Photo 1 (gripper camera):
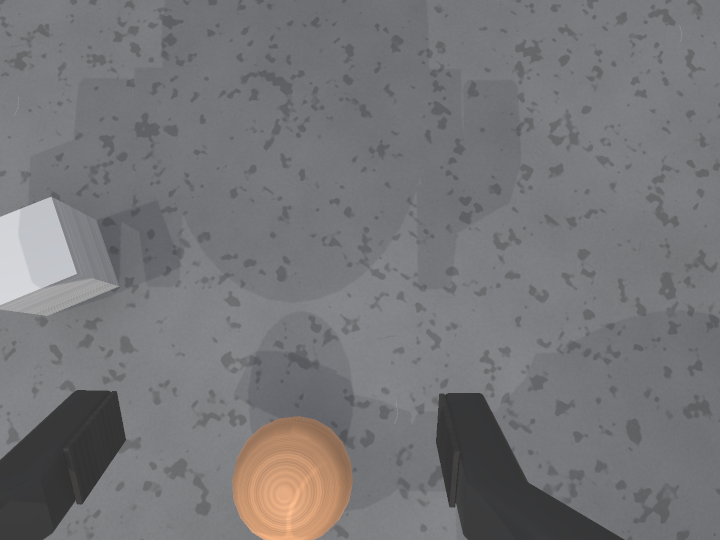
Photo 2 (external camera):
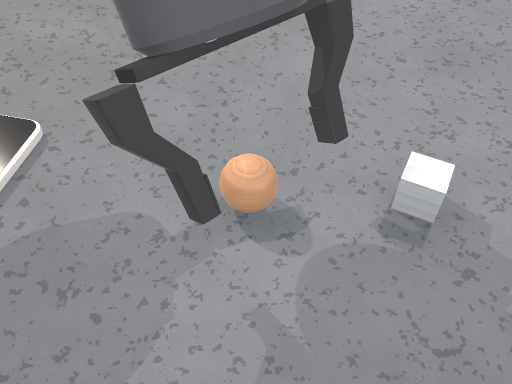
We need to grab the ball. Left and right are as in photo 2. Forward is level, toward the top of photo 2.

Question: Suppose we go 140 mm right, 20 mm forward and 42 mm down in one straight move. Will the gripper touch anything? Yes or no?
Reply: Yes
